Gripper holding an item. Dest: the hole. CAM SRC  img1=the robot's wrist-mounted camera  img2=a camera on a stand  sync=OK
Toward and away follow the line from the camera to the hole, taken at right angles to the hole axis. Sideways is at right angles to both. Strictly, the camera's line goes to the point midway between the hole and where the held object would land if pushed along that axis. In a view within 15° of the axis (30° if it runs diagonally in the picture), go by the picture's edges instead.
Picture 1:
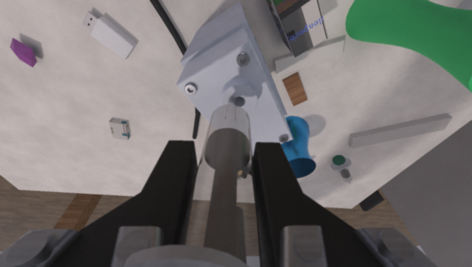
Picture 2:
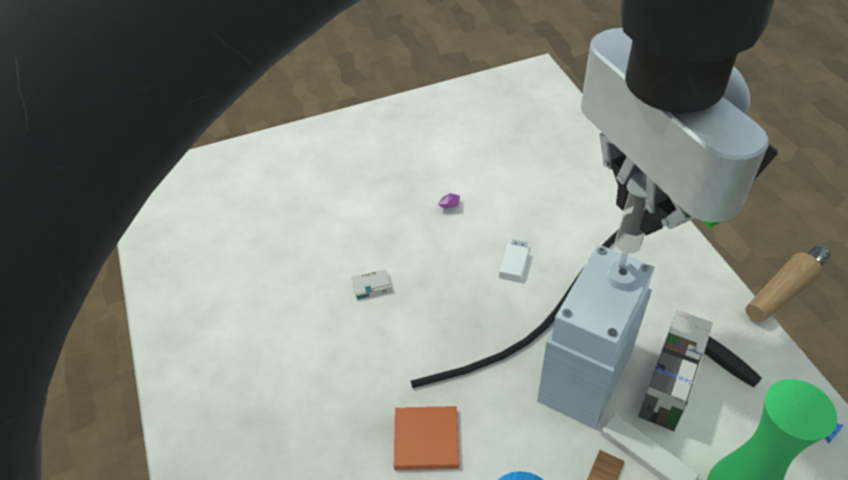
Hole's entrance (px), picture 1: (239, 101)
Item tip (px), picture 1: (232, 100)
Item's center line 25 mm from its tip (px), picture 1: (229, 127)
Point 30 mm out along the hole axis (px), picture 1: (242, 142)
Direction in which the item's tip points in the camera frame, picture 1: [0.03, -0.60, 0.80]
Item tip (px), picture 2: (621, 266)
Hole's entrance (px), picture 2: (623, 271)
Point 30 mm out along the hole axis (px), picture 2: (630, 242)
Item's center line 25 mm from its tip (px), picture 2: (629, 240)
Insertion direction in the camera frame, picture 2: [0.04, 0.65, 0.76]
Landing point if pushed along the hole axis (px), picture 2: (620, 267)
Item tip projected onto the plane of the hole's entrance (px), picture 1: (232, 99)
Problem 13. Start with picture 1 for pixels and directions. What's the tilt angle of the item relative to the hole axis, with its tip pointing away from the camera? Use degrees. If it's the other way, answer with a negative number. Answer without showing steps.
+6.1
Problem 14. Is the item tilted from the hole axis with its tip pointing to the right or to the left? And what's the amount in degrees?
2.5° right
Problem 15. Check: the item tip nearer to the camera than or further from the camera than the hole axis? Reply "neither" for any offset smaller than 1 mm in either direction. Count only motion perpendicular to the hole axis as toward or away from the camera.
Nearer
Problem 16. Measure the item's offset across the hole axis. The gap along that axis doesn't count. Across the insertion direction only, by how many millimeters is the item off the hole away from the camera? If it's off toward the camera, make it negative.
-1.5 mm
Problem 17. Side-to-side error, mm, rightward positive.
-3.8 mm
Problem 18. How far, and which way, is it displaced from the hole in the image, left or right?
3.8 mm left
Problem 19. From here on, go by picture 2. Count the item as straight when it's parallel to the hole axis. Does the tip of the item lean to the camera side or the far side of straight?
It leans to the camera side, by 6.4°.
